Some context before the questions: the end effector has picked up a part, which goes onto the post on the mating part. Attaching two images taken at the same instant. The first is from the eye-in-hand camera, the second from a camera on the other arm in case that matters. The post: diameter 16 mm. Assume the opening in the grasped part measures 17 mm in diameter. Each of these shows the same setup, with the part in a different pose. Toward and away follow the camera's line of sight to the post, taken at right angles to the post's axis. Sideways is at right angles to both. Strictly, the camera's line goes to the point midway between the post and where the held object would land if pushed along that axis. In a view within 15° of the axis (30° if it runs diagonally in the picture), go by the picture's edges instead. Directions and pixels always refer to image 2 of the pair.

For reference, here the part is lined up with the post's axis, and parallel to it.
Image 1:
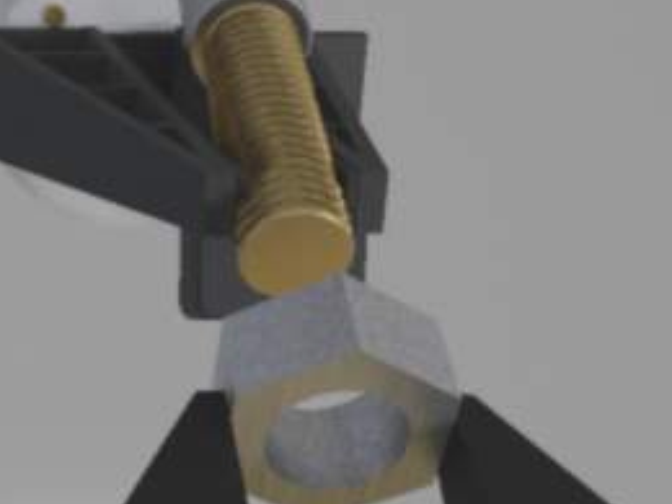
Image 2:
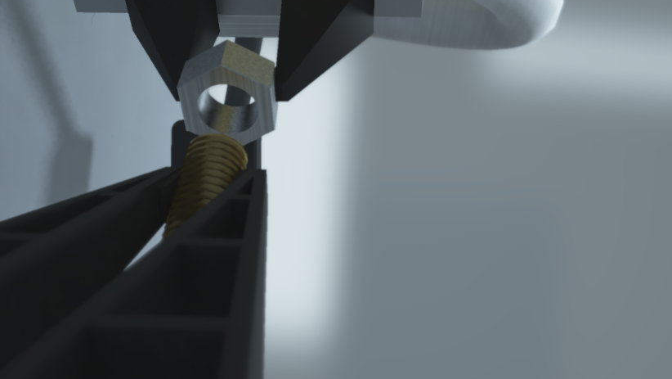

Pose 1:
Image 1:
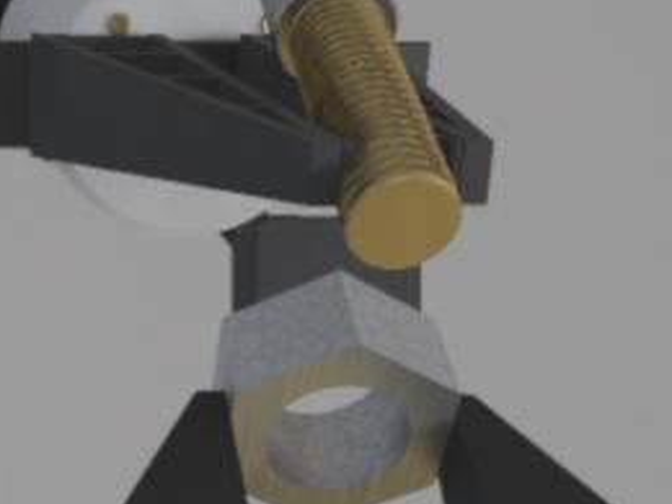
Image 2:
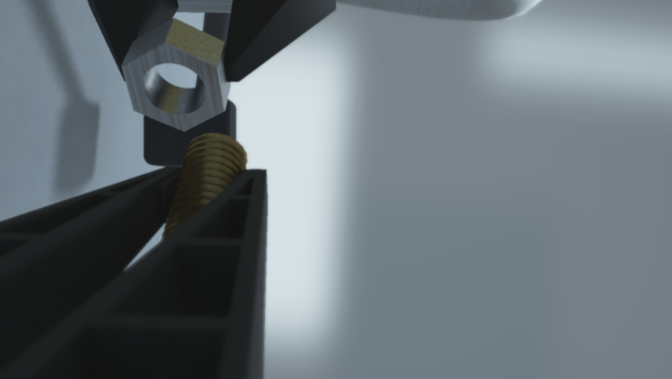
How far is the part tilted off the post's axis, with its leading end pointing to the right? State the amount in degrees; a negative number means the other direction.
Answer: 0
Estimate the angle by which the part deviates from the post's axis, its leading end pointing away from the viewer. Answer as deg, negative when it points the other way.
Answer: 0
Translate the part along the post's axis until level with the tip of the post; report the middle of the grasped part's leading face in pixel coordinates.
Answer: (157, 139)
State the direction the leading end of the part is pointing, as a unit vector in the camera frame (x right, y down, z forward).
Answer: [0.06, 0.67, -0.74]
